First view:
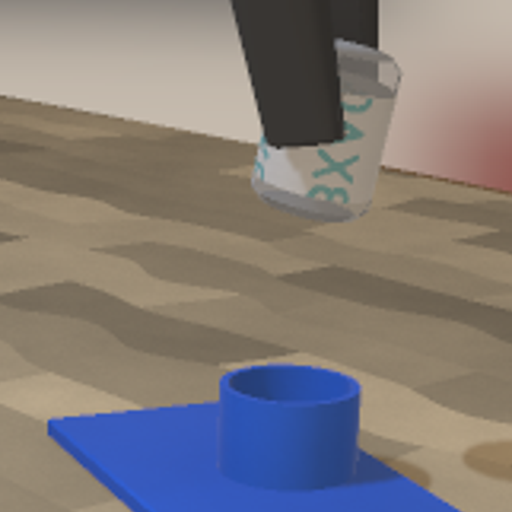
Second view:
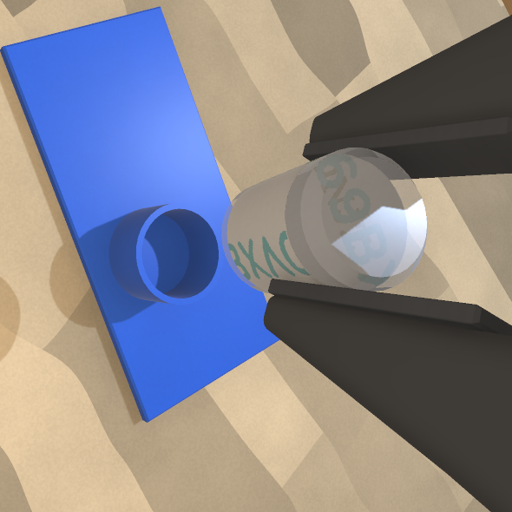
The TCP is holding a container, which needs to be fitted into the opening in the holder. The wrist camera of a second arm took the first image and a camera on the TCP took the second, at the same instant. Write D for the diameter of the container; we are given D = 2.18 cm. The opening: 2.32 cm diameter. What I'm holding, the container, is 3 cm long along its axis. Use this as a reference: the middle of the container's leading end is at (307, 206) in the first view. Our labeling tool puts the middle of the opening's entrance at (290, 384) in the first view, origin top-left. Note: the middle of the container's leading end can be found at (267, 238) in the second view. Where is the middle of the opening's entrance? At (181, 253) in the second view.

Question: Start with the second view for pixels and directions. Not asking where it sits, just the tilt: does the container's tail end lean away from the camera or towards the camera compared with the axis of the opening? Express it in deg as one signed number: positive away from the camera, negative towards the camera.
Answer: -10
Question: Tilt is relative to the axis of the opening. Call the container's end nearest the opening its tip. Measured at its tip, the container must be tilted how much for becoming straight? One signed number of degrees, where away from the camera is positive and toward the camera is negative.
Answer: -10°
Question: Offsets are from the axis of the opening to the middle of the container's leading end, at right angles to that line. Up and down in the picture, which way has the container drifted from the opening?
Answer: Up
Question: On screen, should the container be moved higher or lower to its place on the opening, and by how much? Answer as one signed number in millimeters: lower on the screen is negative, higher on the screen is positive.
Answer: -2.7 mm
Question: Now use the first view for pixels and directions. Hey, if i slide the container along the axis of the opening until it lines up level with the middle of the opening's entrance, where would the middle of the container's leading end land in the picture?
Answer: (299, 388)
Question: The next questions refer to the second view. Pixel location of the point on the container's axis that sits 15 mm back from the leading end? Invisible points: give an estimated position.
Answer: (313, 228)
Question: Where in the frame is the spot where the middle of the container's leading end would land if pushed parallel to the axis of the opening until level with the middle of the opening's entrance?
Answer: (176, 243)
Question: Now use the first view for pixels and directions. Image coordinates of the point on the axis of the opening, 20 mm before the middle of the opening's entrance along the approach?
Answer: (295, 279)
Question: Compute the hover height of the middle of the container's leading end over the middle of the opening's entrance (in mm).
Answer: 34.2
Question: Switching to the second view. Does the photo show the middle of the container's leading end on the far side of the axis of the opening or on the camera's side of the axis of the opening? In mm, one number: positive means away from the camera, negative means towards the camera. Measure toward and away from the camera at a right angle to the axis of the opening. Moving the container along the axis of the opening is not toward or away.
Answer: -1.4
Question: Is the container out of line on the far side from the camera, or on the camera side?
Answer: On the camera side, 1.4 mm.
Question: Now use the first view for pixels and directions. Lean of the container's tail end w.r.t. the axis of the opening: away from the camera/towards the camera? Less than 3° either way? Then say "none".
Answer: Towards
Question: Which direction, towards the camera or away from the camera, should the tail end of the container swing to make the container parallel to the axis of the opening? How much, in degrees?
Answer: 4° away
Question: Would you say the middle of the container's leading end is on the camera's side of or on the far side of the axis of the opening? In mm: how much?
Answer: 2.5 mm to the camera's side
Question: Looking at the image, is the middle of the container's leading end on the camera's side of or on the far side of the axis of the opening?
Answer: Camera's side
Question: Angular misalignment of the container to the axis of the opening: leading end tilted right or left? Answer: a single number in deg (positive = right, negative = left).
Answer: -10
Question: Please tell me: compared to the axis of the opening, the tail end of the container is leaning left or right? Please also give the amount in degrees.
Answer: 10° right
